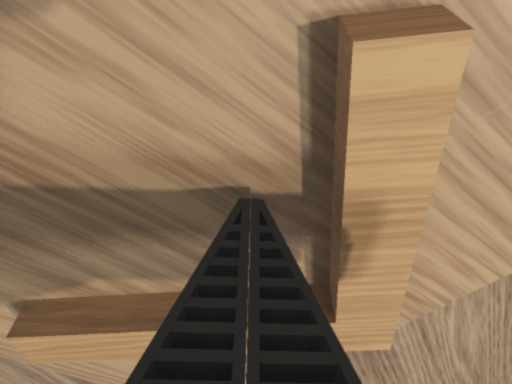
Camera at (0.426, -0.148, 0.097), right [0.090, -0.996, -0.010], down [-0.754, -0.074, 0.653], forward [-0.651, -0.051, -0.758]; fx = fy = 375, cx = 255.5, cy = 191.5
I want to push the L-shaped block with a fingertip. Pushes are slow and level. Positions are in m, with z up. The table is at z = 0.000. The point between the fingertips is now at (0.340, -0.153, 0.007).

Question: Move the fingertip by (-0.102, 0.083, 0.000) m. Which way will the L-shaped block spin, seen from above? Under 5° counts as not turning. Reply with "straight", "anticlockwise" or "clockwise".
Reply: anticlockwise

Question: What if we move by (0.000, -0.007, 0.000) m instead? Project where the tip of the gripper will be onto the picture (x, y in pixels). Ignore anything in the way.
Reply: (270, 215)

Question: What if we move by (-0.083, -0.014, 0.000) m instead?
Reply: (266, 340)
